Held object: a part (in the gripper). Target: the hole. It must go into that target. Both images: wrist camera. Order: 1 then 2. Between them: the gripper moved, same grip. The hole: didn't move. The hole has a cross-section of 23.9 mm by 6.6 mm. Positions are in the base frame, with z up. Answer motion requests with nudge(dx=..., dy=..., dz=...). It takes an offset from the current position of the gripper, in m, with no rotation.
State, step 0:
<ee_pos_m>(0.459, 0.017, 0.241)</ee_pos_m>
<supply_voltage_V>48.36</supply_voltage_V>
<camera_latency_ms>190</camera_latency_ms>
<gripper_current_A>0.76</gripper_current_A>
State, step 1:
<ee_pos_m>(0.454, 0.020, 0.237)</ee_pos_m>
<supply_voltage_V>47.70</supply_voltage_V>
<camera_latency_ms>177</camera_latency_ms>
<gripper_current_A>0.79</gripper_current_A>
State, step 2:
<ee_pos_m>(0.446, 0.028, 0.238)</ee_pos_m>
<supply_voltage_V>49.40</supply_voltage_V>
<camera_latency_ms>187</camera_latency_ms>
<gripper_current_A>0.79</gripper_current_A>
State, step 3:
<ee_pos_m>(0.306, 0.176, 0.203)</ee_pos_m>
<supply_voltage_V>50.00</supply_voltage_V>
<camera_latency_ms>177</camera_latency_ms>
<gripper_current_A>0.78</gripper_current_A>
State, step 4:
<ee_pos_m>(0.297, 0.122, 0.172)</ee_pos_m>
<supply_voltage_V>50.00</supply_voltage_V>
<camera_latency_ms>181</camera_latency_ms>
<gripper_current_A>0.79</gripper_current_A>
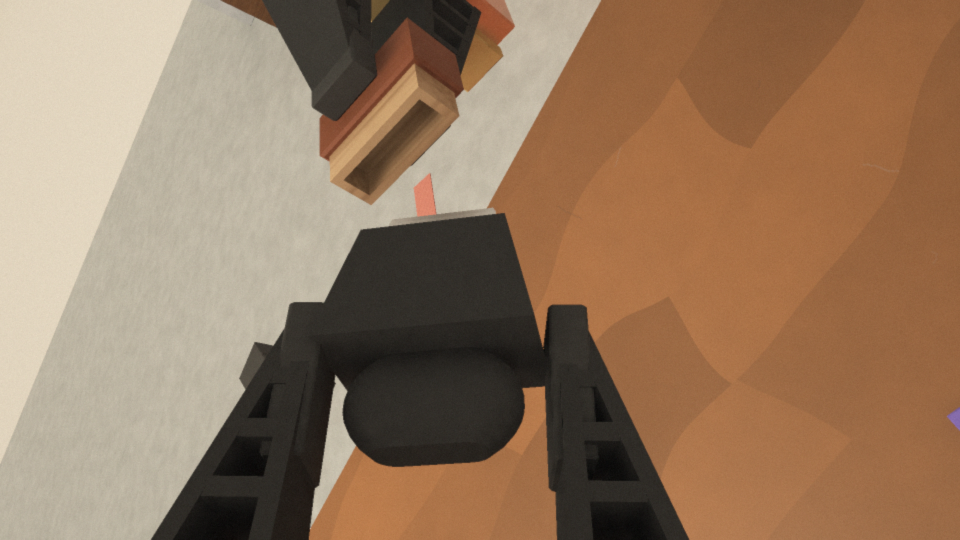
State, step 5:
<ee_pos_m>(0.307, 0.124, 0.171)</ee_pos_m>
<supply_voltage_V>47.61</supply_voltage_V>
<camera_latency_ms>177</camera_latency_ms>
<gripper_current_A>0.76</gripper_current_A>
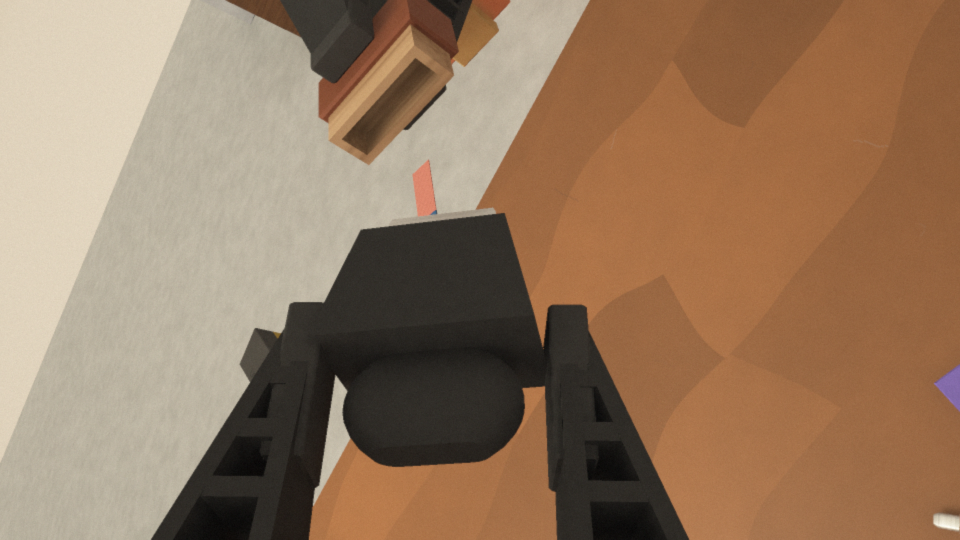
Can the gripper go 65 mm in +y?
nudge(dx=0.000, dy=0.065, dz=0.000)
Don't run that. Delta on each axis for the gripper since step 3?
(0.001, -0.052, -0.032)
